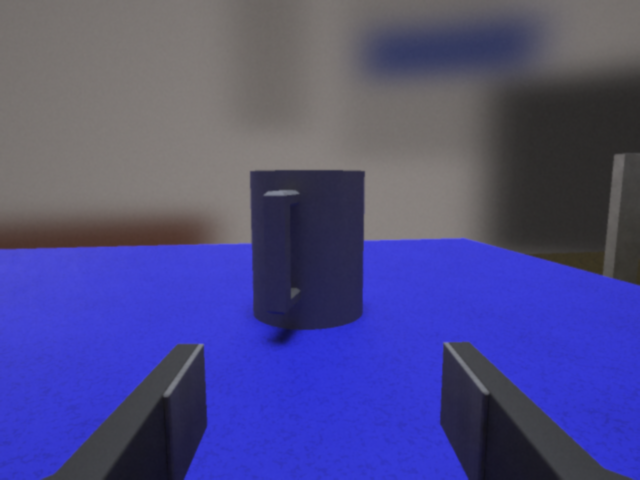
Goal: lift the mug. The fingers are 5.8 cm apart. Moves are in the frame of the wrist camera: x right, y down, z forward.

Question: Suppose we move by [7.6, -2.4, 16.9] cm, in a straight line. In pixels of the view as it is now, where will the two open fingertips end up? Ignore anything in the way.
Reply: [394, 257] and [483, 257]

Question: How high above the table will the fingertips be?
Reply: 4.3 cm

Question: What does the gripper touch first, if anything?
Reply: Nothing
